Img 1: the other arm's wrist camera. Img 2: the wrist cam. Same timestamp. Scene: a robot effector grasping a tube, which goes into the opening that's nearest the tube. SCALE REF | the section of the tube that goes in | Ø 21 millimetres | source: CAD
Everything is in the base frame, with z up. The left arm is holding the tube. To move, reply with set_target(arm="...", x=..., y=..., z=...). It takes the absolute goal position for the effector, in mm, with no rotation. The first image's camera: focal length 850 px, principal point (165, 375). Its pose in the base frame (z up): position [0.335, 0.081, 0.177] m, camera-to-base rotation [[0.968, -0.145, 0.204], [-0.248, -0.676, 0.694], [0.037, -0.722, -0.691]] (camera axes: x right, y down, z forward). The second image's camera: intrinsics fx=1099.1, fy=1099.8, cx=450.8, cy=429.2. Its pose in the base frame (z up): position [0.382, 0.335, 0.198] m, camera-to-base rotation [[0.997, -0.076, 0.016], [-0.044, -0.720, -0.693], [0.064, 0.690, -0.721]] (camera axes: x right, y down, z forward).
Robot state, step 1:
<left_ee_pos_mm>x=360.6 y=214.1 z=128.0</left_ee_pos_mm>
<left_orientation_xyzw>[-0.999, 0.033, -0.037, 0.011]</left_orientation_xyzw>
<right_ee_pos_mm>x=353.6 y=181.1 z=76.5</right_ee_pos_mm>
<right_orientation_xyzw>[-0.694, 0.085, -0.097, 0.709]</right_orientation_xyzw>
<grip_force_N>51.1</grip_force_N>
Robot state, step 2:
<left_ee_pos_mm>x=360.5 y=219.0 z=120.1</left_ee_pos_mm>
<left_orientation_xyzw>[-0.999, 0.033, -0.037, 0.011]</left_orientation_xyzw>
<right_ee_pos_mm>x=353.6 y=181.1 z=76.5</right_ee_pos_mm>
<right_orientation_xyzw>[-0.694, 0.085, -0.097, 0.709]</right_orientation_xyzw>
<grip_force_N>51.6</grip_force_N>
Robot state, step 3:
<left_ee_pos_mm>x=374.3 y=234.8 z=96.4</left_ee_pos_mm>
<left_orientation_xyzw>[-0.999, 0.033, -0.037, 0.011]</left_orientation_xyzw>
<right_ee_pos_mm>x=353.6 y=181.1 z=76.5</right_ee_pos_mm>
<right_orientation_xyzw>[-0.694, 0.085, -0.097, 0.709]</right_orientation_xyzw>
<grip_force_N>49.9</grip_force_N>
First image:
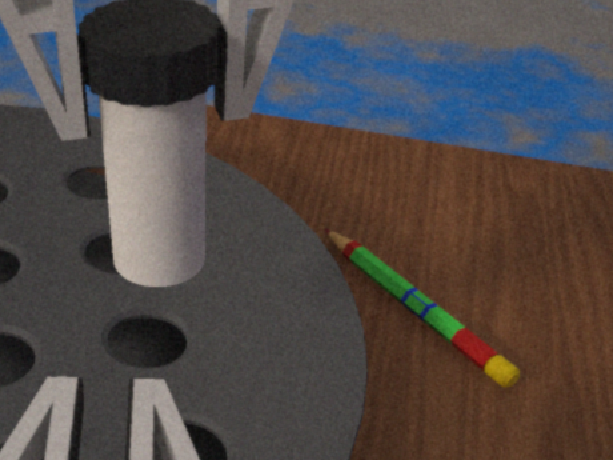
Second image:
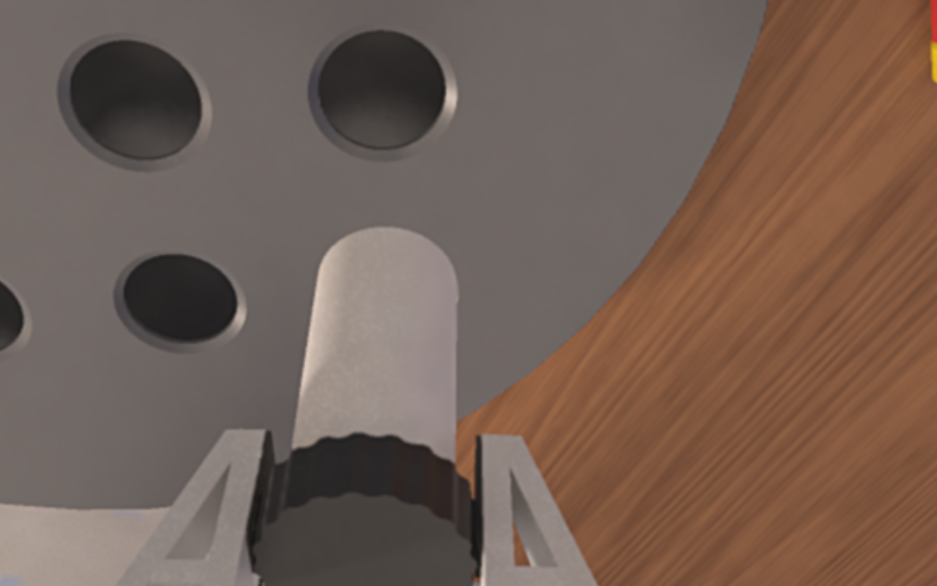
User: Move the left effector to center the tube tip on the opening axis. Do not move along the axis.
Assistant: set_target(arm="left", x=375.3, y=247.6, z=96.4)

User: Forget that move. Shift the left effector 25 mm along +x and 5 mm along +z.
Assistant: set_target(arm="left", x=399.3, y=234.8, z=101.4)
